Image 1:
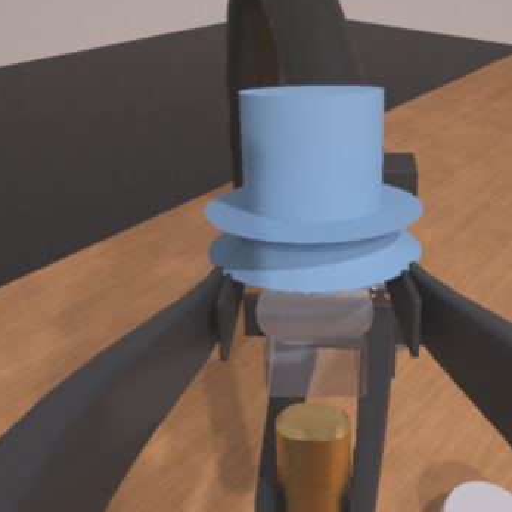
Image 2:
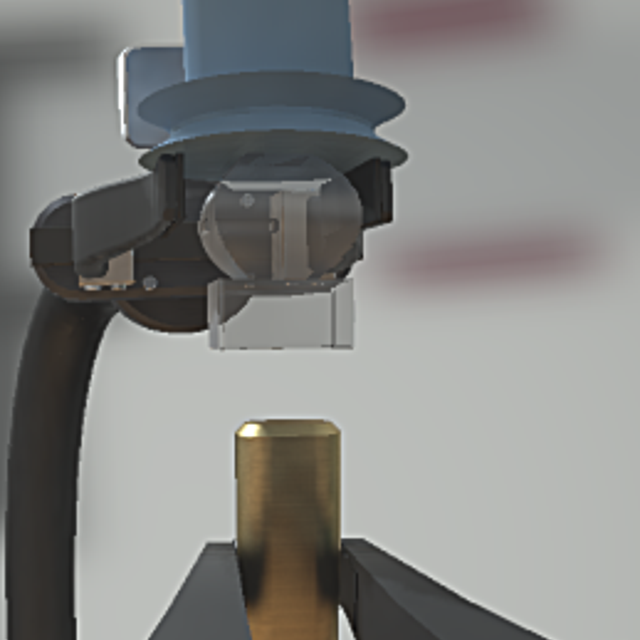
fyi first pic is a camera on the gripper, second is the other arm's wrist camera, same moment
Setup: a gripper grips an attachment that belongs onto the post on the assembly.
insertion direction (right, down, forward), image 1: [0.02, 0.96, 0.28]
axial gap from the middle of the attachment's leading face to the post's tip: 15.4 mm
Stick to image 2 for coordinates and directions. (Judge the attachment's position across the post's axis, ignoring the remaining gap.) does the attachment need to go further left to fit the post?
no
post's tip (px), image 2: (287, 422)
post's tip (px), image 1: (313, 416)
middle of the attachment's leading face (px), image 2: (279, 348)
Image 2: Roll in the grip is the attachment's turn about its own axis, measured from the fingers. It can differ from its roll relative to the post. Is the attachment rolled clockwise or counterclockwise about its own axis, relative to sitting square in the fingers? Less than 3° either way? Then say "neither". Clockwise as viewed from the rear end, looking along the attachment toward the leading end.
neither
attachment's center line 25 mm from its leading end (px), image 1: (314, 295)
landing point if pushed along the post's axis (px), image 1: (317, 419)
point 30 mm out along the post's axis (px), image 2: (284, 277)
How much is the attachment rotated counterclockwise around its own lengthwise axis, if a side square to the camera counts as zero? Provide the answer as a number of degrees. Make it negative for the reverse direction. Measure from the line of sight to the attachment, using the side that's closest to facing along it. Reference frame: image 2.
+11
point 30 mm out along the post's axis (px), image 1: (311, 326)
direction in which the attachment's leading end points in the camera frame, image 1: [0.02, 0.96, 0.28]
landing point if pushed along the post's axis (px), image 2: (280, 421)
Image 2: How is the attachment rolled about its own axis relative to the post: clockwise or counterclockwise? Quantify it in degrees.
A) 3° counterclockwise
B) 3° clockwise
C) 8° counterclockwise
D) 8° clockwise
A
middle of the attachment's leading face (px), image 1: (316, 374)
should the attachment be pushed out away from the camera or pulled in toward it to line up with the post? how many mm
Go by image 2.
pulled in toward the camera, 1.2 mm
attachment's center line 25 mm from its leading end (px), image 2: (276, 228)
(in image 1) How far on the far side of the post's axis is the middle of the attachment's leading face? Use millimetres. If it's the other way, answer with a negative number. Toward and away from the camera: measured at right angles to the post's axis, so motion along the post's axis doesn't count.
-1.5
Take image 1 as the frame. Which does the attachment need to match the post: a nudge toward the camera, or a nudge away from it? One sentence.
It needs a nudge away from the camera.
